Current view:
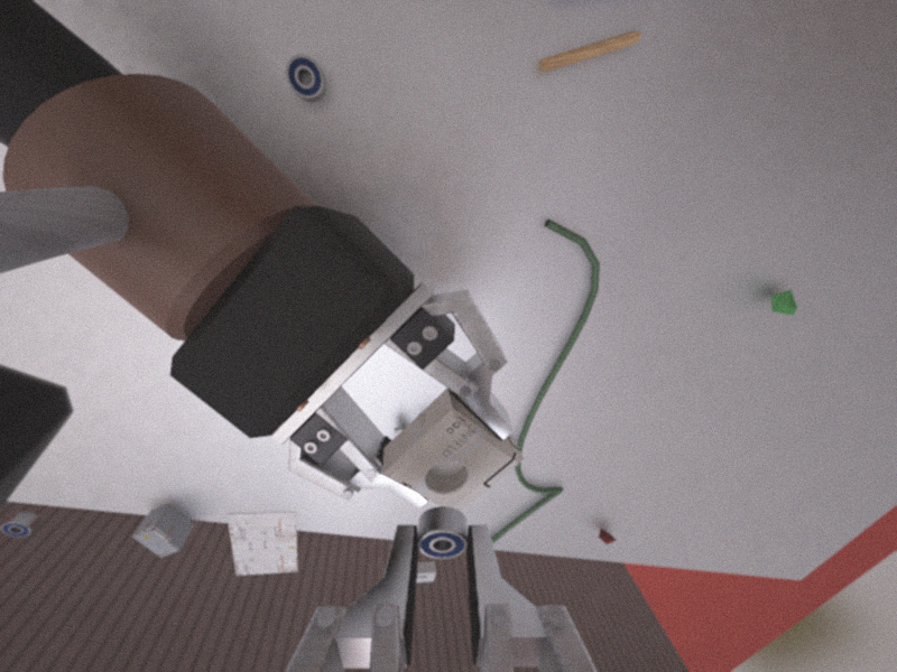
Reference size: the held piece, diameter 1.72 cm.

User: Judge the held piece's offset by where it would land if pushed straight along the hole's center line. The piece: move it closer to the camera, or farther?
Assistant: Closer
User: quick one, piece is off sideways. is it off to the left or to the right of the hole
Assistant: to the left
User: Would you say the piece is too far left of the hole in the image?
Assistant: Yes
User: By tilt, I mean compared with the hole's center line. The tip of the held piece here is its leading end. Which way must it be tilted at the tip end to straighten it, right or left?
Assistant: left
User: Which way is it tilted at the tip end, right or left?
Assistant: right
